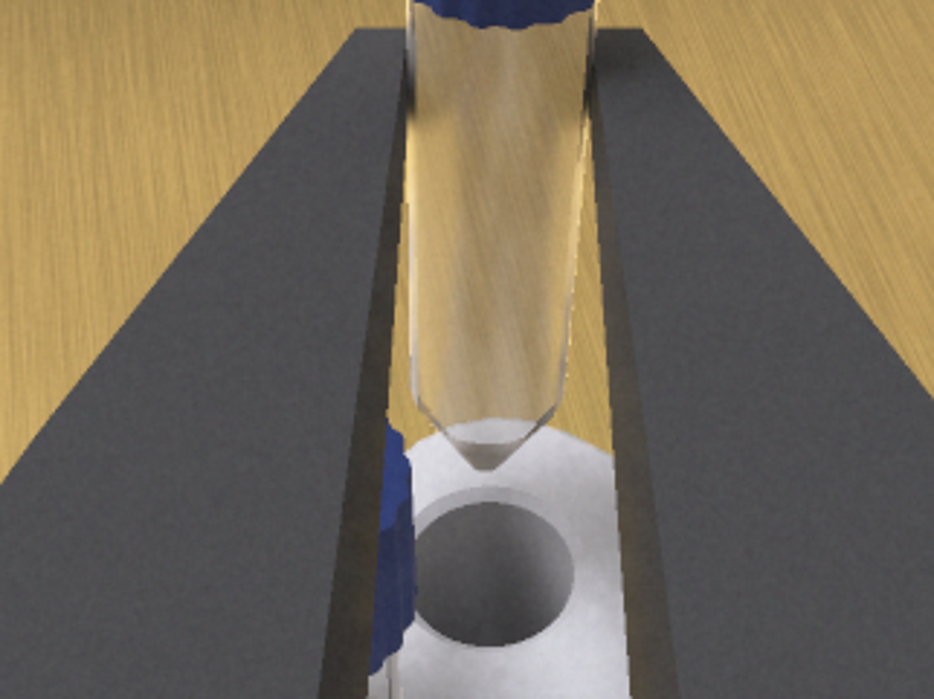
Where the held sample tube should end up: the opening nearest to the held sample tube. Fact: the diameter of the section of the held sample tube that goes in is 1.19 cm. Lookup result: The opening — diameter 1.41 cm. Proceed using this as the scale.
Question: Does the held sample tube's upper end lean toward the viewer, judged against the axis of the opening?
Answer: Yes

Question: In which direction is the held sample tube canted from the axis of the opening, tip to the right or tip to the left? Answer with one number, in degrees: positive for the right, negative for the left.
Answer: -1

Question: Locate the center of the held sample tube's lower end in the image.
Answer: (484, 456)

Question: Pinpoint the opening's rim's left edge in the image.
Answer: (404, 566)

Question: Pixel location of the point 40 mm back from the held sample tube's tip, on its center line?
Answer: (497, 117)

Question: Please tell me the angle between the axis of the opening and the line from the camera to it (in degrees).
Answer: 34 degrees

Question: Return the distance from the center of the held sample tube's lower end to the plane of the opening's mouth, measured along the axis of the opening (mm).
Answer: 12 mm

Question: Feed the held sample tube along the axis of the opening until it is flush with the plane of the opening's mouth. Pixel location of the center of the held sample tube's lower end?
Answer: (485, 546)

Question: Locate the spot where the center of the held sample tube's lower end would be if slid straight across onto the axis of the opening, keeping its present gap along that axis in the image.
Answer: (489, 475)
